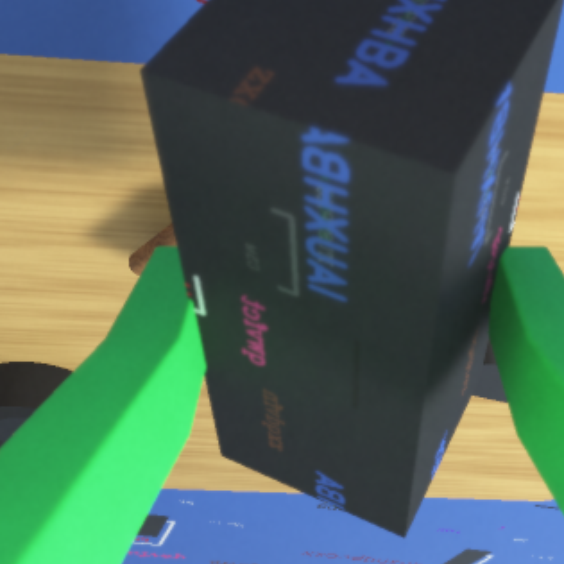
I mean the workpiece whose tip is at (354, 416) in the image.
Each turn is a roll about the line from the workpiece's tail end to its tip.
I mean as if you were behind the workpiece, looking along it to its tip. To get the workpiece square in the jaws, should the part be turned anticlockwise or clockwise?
anticlockwise

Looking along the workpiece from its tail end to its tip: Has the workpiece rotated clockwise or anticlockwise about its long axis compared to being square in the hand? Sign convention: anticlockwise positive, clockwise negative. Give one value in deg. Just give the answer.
-26

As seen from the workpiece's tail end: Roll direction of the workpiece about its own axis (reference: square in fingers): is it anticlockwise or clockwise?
clockwise
